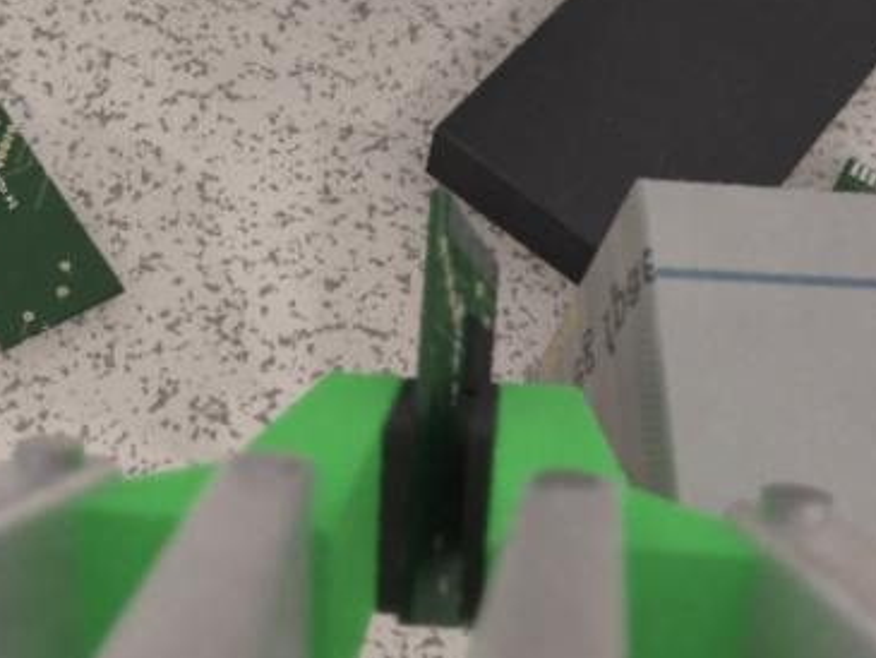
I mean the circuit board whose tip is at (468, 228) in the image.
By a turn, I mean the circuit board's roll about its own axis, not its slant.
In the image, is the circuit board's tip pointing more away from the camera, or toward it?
Away

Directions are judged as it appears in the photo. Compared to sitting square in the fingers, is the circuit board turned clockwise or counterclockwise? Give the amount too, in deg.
15° counterclockwise
